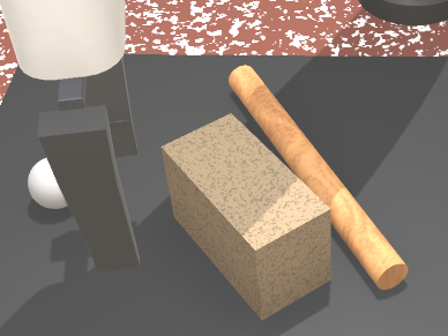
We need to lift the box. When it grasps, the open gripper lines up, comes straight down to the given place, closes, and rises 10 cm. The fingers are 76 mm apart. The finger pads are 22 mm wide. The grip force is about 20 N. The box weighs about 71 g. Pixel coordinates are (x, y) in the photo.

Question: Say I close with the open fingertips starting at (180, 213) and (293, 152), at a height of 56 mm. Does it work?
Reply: Yes.
